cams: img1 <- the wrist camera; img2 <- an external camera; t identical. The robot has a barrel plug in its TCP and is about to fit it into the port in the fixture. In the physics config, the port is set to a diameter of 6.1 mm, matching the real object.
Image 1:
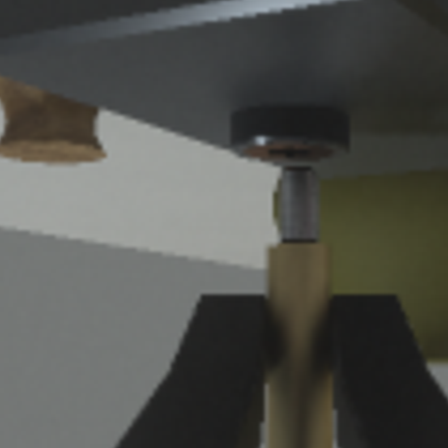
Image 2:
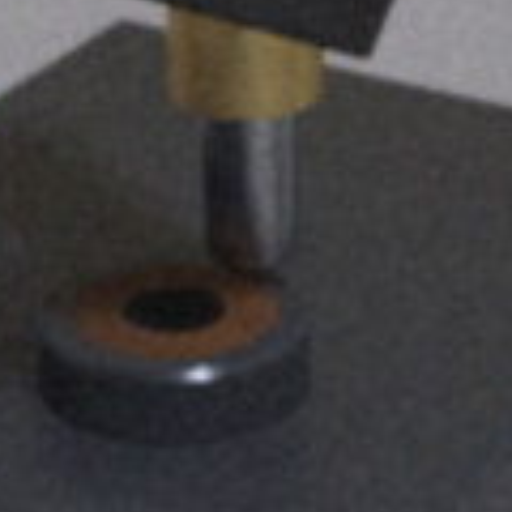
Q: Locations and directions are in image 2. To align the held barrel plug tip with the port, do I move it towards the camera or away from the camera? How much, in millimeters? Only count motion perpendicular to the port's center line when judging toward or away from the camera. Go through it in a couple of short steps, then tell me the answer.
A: Image 2: tip at [253, 260], port at [173, 310]
Image 1: tip at [299, 168], port at [289, 152]
Let g be the gap along the axis, d the offset away from image 2's camera, and s the offset to the right in image 2
s ≈ 4.7 mm
In image 2 it looks 2.8 mm out along the axis: 0.89 g + 0.45 d - 0.01 s = 2.8
In image 1 it looks 1.3 mm across the axis (right is positive): 0.87 d - 0.49 s = 1.3
Solving: g = 1.1 mm, d = 4.1 mm
So: Towards, 4.1 mm
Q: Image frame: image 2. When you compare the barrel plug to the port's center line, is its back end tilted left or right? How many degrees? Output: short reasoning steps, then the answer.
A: Tip at [253, 260]
10 mm back along its center line: [247, 103]
If it were straight, that would be at [251, 103]
The difference has a component of 3.9 px left
At about 17.45 px/mm, that's 3.9 / 17.45 = 0.2 mm
Its back end leans asin(0.2 / 10) = 1° that way, so its tip points right
So: Left, 1 degree
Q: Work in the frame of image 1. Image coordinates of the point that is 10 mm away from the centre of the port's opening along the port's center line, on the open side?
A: [289, 226]
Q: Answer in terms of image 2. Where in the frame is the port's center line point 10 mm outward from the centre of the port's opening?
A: [170, 152]
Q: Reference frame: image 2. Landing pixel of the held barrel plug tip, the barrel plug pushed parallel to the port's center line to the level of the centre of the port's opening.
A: [253, 276]
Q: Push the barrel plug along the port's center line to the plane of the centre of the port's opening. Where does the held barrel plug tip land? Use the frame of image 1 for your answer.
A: [299, 160]
